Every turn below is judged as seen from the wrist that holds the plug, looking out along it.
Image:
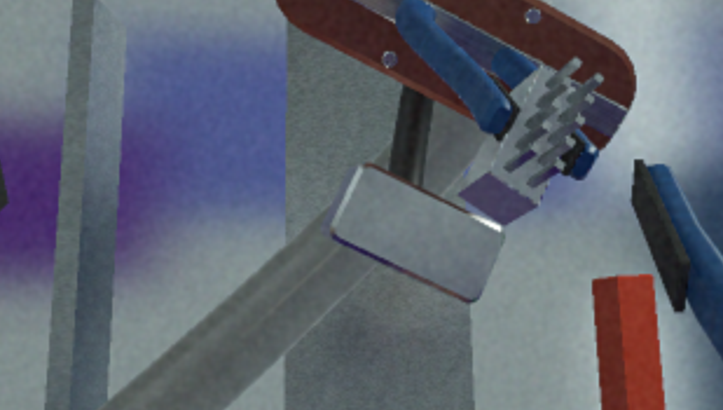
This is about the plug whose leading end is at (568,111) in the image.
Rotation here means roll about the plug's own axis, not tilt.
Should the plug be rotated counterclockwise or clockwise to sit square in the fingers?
Clockwise

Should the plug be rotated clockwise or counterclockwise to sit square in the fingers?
Clockwise
